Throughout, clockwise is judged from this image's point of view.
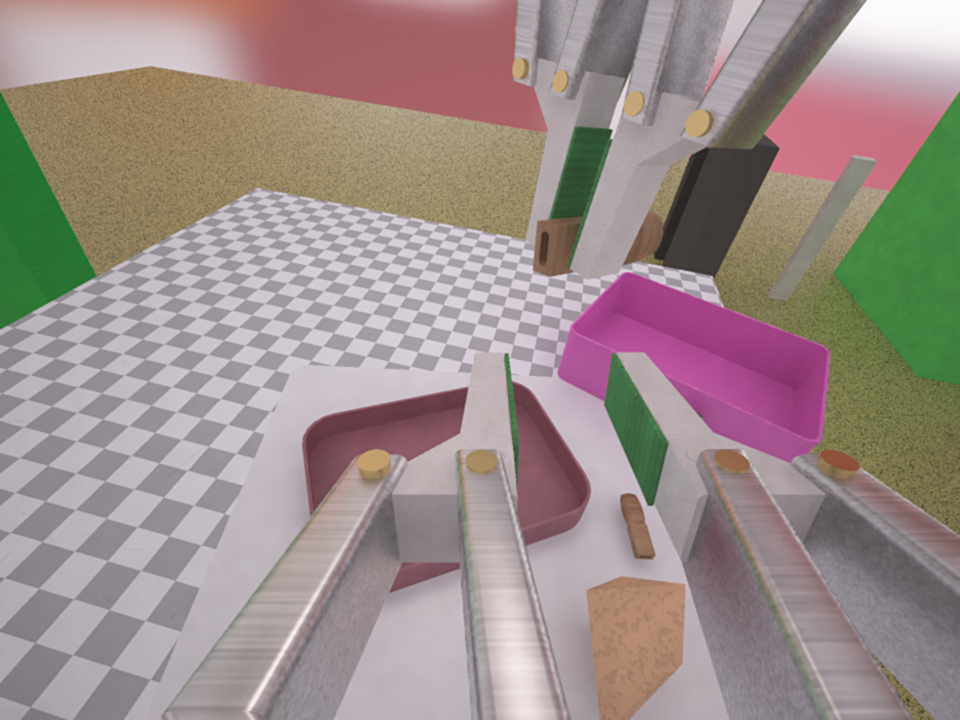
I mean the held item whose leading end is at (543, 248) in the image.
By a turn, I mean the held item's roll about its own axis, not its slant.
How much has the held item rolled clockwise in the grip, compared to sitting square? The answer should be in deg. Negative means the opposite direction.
-14
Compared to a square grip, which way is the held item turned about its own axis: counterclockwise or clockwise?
Counterclockwise
